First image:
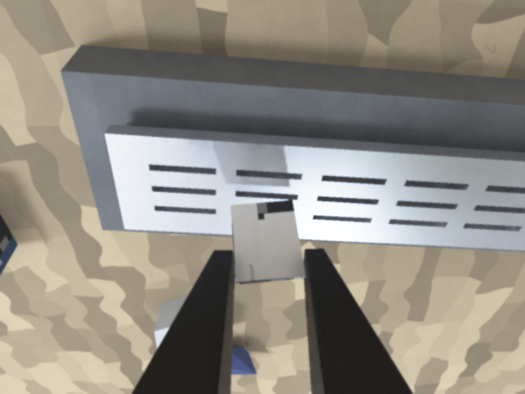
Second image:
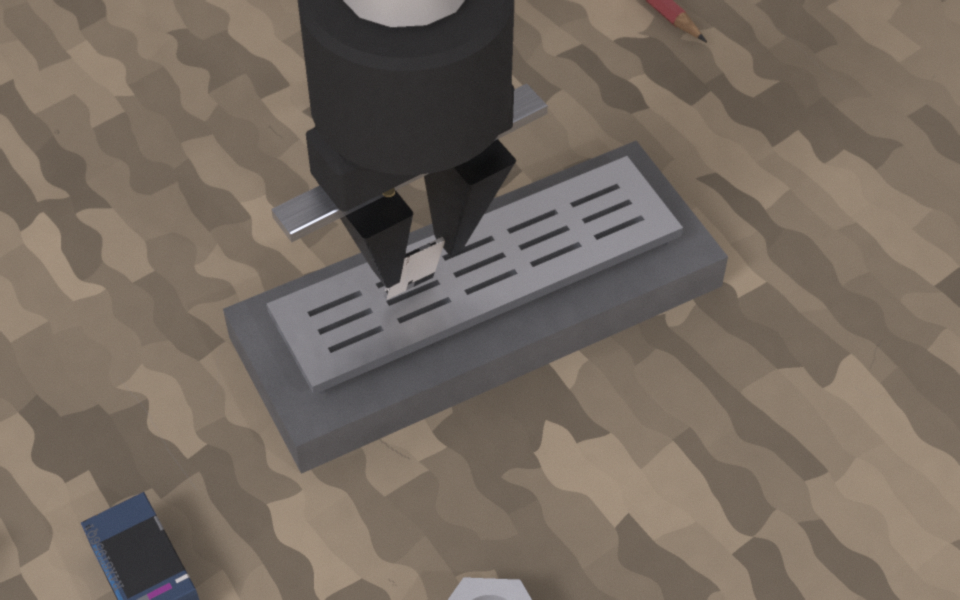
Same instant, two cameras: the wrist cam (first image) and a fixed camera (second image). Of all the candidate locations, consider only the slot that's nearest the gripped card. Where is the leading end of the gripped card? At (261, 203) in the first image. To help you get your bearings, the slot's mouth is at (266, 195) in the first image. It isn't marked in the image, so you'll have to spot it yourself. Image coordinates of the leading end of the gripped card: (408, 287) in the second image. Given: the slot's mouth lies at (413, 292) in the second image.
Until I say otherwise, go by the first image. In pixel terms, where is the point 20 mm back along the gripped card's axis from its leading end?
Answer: (267, 249)
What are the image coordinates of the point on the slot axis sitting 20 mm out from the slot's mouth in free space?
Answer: (267, 233)
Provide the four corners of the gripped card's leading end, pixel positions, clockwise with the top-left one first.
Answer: (230, 204), (292, 199), (292, 202), (230, 207)
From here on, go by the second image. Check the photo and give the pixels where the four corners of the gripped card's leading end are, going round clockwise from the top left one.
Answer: (383, 296), (430, 274), (432, 278), (386, 300)
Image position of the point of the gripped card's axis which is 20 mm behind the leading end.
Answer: (415, 264)
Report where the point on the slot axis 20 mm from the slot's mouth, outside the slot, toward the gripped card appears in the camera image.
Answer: (411, 264)
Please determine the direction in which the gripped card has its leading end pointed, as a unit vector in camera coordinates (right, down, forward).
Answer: [-0.19, 0.48, 0.86]
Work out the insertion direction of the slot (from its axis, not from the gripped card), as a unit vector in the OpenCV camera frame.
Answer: [0.00, 0.59, 0.81]
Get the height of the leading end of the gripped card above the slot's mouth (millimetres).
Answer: 5.0
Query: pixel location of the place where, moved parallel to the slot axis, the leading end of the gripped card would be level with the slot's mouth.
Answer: (408, 294)
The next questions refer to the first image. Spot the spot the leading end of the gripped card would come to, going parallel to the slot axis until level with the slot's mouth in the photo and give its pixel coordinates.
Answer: (261, 194)
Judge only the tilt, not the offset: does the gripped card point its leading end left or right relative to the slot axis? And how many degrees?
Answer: 5° left
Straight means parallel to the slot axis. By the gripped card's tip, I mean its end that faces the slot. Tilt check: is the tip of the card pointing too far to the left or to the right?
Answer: left
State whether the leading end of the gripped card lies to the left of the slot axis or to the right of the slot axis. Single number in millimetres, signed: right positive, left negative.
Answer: -2.0
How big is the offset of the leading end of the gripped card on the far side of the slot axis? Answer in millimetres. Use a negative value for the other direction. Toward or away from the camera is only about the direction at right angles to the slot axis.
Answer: -0.4
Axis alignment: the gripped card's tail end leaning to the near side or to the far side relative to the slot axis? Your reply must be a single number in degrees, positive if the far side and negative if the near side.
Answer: 12
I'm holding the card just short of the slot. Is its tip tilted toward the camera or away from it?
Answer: Toward the camera.
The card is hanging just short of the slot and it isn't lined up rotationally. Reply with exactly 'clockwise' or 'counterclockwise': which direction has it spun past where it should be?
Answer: counterclockwise
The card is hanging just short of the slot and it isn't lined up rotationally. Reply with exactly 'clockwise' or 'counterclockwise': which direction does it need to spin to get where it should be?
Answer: clockwise
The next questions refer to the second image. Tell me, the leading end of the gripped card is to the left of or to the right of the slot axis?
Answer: left
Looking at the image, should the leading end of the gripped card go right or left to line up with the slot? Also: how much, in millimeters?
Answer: 2.0 mm right
